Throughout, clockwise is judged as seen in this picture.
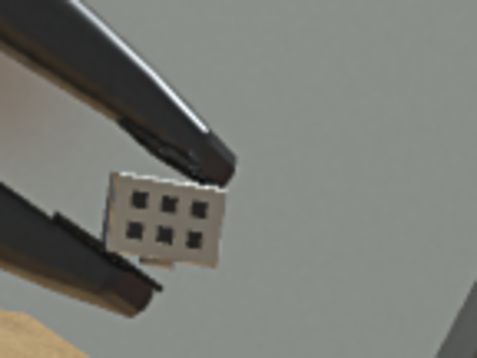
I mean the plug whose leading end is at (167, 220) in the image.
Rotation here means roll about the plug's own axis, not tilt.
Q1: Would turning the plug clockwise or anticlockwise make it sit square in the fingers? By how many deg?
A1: Clockwise, 26°
